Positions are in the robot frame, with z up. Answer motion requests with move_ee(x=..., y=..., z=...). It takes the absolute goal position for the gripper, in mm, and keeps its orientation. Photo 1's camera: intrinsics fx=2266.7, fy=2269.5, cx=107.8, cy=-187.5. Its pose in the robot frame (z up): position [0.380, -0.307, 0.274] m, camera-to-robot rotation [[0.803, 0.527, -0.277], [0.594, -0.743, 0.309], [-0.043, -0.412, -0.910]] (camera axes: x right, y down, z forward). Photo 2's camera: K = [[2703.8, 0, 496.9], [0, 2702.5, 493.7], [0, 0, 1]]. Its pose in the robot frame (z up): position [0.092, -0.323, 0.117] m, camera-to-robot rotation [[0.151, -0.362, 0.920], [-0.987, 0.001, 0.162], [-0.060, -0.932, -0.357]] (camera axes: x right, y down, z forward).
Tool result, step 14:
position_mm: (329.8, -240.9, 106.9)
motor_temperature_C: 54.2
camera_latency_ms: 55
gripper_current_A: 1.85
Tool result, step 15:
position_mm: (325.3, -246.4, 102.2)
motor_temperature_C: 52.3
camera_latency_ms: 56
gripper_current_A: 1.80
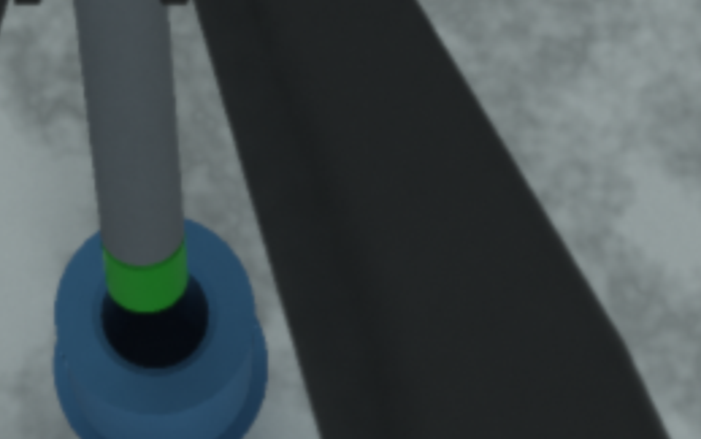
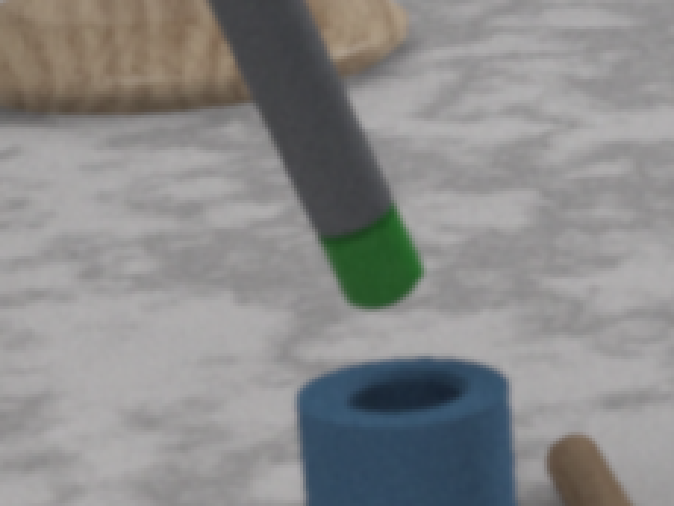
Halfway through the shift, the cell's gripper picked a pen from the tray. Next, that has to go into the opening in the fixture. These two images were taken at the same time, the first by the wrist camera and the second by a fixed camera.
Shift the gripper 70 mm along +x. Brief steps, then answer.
Now at (325.3, -246.4, 102.2)
Move by (70.0, 0.0, 0.0)
x: 325.3 + 70.0 = 395.3
y: -246.4 + 0.0 = -246.4
z: 102.2 + 0.0 = 102.2
So: move_ee(x=395.3, y=-246.4, z=102.2)
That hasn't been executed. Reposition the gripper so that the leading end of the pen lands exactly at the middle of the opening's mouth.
move_ee(x=326.2, y=-246.8, z=91.6)
